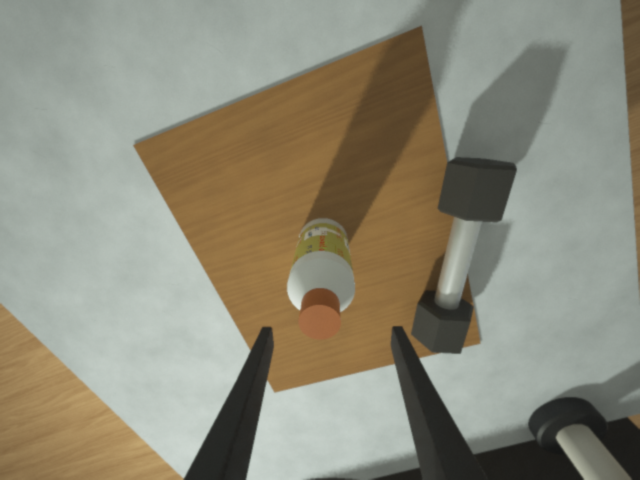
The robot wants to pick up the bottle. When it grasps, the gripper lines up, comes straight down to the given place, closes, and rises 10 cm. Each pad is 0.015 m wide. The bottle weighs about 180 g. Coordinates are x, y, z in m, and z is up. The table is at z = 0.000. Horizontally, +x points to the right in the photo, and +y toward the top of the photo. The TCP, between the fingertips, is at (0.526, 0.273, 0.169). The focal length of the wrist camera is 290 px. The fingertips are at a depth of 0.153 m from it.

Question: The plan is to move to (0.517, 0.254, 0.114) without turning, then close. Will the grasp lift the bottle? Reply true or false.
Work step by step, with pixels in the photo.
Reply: Open fingertips: (276, 304) and (361, 303)
Their height above the table: 0.114 m
Way in: clear.
The fingers overlap it by 0.022 m from their tips.
Width at the pads: 0.028 m
Once gripped, the pads press on it head-on.
Weight: about 180 g
Center of mass: (322, 266), 0.000 m horizontally from the middle of where it's gripped
The pads can hold that.
Answer: true

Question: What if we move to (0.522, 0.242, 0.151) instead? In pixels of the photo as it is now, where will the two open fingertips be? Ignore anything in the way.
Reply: (275, 354) and (374, 353)

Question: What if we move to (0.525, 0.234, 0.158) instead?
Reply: (278, 372) and (380, 372)

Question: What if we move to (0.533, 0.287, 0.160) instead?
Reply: (288, 303) and (404, 303)

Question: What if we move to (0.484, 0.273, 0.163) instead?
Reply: (199, 327) and (311, 326)

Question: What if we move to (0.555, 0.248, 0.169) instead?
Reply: (327, 372) and (439, 372)

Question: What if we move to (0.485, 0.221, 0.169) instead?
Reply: (210, 402) and (313, 403)

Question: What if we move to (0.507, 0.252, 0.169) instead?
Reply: (241, 364) and (352, 364)

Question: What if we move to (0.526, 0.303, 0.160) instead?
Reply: (272, 277) and (393, 276)
